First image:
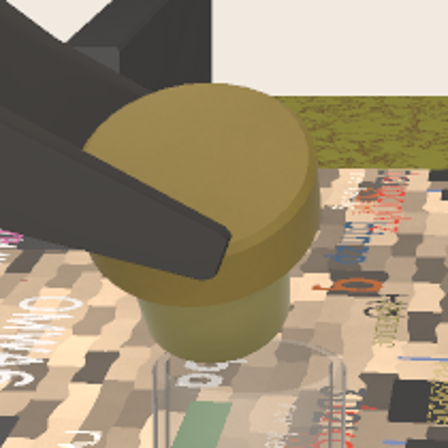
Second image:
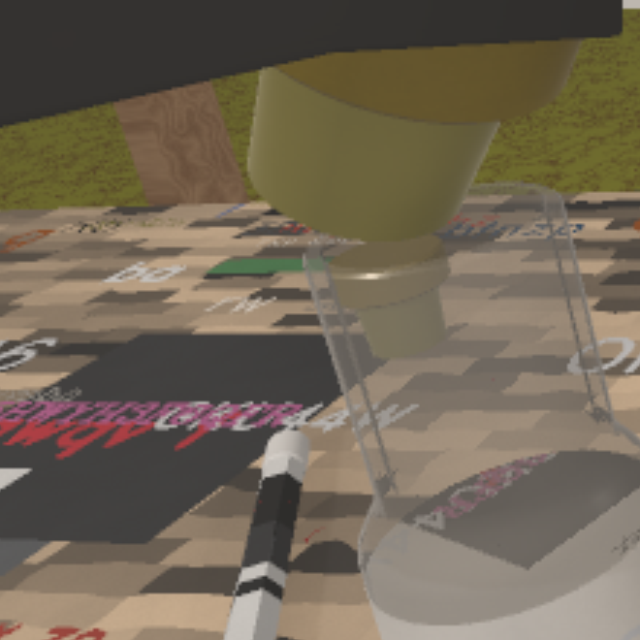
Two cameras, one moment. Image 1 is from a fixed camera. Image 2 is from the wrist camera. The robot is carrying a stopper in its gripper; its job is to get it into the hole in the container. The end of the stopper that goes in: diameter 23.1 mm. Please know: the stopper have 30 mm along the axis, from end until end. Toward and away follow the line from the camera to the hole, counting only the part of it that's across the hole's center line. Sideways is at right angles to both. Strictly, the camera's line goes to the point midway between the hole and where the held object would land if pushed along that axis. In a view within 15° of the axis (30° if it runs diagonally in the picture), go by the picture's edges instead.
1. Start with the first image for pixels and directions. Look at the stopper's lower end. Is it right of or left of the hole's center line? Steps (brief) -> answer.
Bottom at [216, 305], hole at [248, 365]
Gap along the axis ≈ 7.6 mm
Pushed straight in, it lands at [216, 355]
Its miss has a component of 32.5 px left
Scale that way ≈ 7.03 px/mm
Offset = 32.5 / 7.03 = 4.6 mm
Answer: left

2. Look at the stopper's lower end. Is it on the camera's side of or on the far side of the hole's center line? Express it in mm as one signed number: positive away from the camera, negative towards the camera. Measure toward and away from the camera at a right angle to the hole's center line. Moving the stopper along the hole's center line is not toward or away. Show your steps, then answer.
The first image: bottom at [216, 305], hole at [248, 365]
The second image: bottom at [359, 178], hole at [436, 224]
Let g be the gap along the axis, d the offset away from the first image's camera, and s the offset to the right in the first image
s ≈ -4.6 mm
In the first image it looks 8.6 mm out along the axis: 0.95 g + 0.32 d = 8.6
In the second image it looks -6.1 mm across the axis (right is positive): -0.85 d + 0.53 s = -6.1
Solving: g = 7.6 mm, d = 4.3 mm
Answer: 4.3

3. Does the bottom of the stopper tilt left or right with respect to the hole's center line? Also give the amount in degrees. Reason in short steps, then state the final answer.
Bottom at [216, 305]
20 mm back along its center line: [200, 213]
If it were straight, that would be at [216, 169]
The difference has a component of 14.5 px left
At about 7.29 px/mm, that's 14.5 / 7.29 = 2.0 mm
Its tail end leans asin(2.0 / 20) = 6° that way, so its bottom points right
Answer: right, 6 deg

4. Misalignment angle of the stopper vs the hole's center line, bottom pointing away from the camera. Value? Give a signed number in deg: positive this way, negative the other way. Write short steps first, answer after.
If it were straight, the stopper would be seen about 73° from end-on
It's seen about 40° from end-on
Its tail end leans 73 - 40 = 33° towards the camera, so its bottom points away from the camera
Answer: 33

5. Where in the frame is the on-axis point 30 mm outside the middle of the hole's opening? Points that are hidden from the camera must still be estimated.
[249, 159]

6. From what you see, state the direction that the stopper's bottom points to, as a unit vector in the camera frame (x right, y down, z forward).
[0.22, 0.59, 0.77]

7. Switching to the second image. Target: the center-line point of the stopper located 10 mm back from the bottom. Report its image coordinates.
[382, 103]

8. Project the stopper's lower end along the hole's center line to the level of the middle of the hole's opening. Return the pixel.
[378, 243]

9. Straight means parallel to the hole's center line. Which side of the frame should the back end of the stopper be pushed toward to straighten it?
Left

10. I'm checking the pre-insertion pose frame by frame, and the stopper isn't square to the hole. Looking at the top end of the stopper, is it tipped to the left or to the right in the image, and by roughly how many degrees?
To the right, about 24°

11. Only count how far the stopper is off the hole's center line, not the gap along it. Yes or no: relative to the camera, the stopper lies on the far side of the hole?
No

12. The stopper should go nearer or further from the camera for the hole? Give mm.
Further, 1.5 mm.

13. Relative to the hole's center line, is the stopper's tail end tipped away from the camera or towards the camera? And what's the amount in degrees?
towards, 25 deg

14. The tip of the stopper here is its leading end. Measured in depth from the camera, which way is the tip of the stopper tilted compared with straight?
Away from the camera
